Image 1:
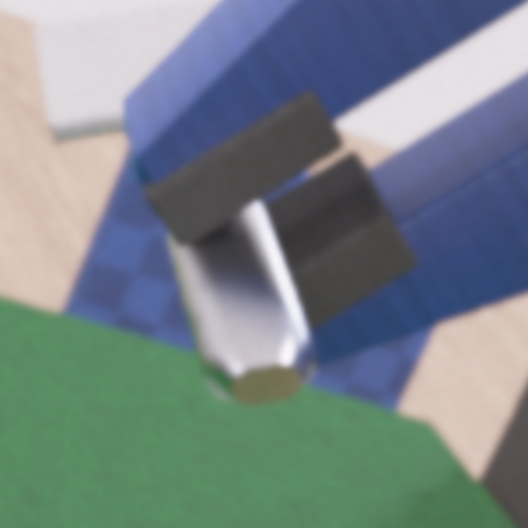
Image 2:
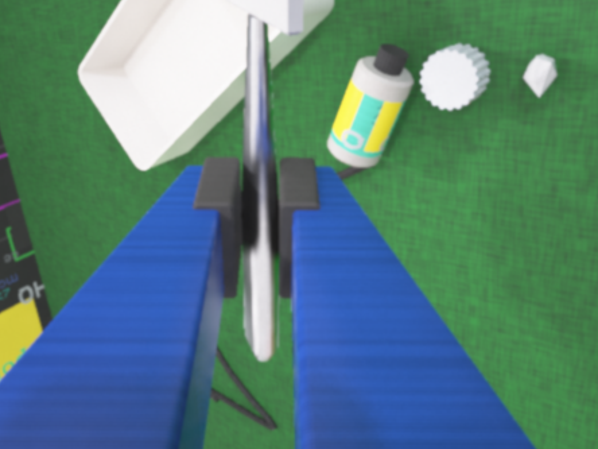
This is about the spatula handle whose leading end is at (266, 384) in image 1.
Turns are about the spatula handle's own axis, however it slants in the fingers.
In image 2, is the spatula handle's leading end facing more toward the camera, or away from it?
Away
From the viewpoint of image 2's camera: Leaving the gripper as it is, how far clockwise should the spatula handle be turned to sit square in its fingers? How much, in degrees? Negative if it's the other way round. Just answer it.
24
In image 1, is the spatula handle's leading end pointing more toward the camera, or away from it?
Toward
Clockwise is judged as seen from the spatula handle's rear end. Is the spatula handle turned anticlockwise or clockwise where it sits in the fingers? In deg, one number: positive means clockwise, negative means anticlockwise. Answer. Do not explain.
-24
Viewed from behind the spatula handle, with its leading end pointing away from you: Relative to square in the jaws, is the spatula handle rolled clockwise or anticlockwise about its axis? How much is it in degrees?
Anticlockwise, 24 degrees
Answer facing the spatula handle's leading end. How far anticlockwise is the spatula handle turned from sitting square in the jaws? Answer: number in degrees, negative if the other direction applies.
-24
